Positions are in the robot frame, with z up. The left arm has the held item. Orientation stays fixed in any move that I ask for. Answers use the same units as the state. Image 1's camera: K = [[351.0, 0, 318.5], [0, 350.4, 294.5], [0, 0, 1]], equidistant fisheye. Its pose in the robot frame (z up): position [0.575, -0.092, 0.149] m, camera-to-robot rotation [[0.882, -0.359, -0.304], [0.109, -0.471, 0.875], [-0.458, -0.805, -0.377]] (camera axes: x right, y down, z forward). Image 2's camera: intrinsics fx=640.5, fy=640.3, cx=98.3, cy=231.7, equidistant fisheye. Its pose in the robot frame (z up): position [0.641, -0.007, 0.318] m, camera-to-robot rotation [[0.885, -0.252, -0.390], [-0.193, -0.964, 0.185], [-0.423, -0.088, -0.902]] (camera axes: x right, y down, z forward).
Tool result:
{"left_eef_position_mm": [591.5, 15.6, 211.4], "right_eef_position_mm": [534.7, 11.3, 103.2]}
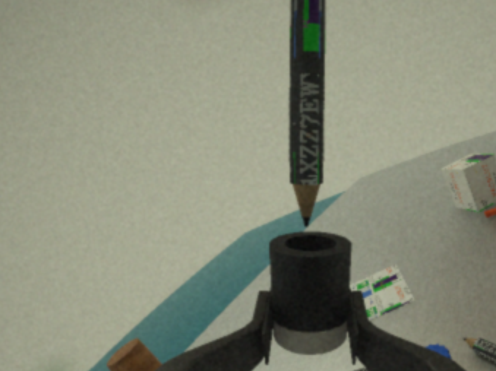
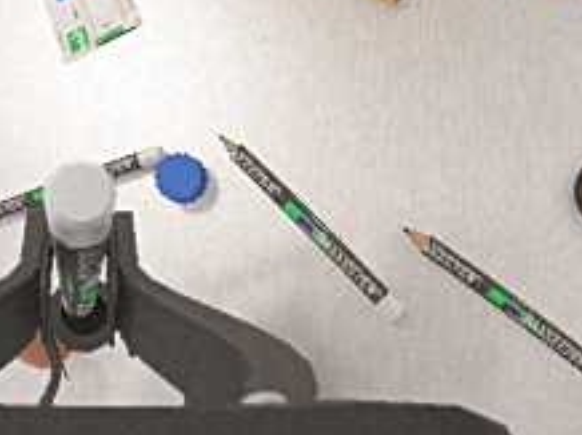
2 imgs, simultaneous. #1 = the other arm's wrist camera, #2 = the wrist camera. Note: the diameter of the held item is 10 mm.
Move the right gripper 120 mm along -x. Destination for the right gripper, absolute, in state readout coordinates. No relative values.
[414.7, 11.3, 103.2]
